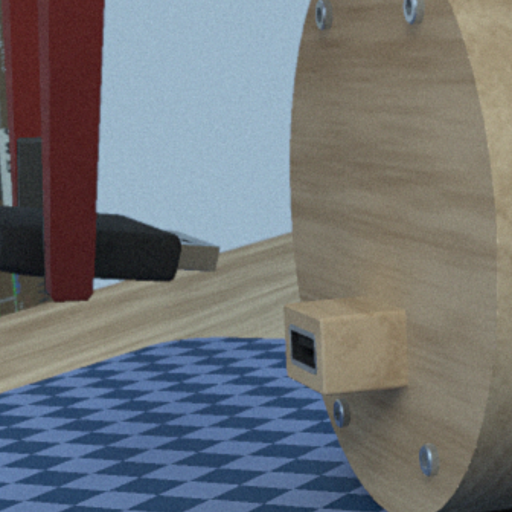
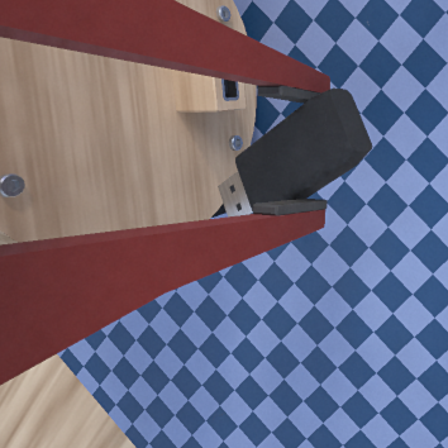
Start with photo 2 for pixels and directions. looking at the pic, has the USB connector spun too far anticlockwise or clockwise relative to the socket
clockwise
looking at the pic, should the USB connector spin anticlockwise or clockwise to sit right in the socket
anticlockwise
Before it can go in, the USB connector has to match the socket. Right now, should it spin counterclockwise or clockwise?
counterclockwise
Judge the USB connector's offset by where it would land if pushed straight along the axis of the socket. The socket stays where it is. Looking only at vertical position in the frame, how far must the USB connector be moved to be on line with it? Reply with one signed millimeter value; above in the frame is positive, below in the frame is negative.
+36.3 mm
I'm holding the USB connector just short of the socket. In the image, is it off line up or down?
down
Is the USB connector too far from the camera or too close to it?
Too close to the camera, by 8.7 mm.
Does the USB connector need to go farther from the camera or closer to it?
Farther from the camera, by 8.7 mm.
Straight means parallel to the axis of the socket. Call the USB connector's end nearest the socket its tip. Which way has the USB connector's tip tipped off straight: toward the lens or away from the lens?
Away from the lens, by 14°.
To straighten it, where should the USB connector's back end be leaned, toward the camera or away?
It should be leaned away from the camera.
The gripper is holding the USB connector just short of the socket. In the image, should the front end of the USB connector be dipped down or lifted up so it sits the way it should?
up
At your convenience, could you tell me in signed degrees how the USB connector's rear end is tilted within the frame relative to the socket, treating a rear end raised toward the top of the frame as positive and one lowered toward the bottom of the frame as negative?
+27°
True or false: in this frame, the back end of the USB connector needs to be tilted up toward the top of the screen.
False
